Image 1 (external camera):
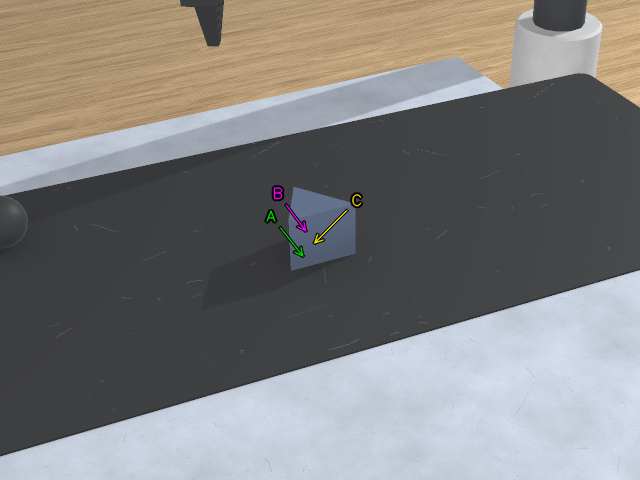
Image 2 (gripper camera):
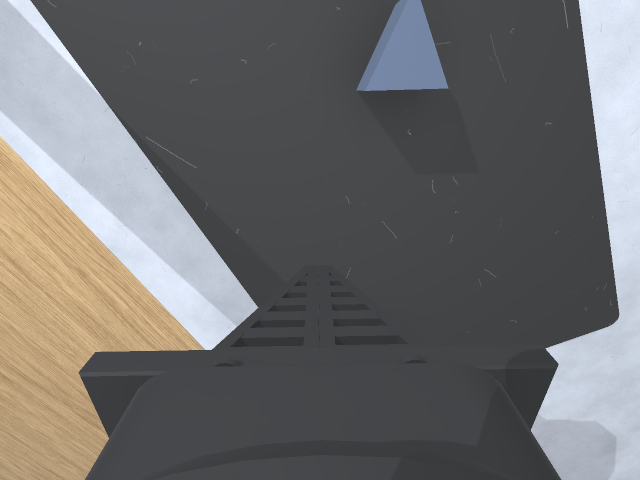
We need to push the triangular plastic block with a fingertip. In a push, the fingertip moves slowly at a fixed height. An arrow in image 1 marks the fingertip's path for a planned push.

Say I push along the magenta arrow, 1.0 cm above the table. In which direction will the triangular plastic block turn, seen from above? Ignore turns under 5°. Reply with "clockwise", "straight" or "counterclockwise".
counterclockwise
